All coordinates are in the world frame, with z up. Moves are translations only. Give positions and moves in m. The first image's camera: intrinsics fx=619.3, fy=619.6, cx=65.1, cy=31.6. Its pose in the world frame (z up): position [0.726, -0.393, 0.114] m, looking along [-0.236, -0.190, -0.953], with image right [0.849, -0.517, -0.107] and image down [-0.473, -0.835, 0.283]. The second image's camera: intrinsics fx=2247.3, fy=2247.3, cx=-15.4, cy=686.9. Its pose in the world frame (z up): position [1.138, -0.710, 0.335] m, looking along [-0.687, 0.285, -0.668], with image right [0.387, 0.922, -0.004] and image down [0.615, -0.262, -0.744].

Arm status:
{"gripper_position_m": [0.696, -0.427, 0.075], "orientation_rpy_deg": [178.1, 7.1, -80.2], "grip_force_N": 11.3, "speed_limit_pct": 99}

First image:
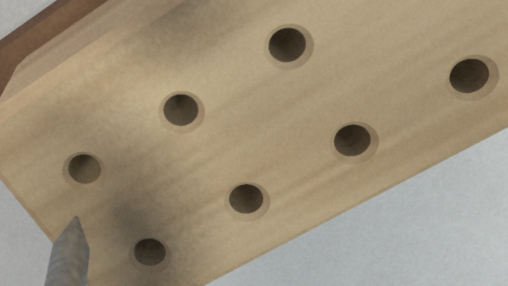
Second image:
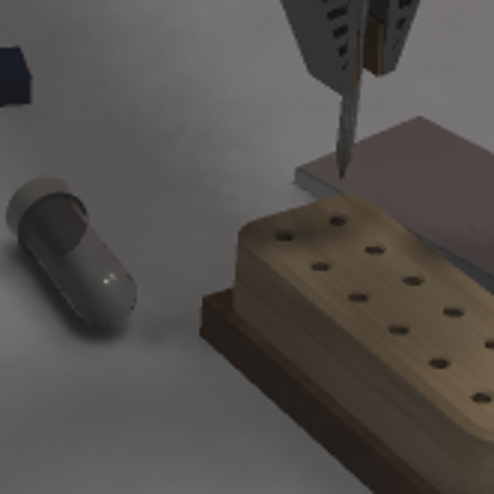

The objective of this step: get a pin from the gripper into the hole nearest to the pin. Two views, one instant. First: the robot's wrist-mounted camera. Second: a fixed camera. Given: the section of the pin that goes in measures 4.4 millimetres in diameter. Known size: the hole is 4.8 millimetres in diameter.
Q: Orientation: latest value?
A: [178.1, 7.1, -80.2]
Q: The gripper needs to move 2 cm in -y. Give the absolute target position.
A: [0.696, -0.447, 0.075]
